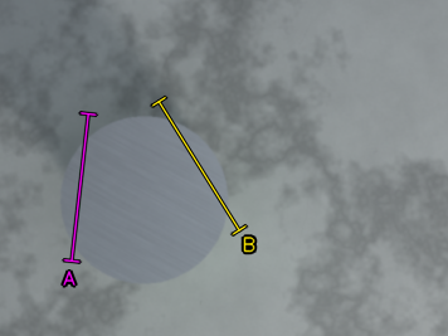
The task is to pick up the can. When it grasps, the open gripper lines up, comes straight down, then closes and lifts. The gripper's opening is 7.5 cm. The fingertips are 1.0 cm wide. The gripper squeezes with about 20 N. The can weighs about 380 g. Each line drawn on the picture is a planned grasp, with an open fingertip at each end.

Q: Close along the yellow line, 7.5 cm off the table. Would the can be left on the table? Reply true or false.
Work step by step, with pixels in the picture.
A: Open fingertips: [158, 101] and [239, 230]
Way in: clear.
The fingers overlap it by 3.5 cm from their tips.
They meet a corner or a slope.
That's too steep for friction to hold.
Answer: true
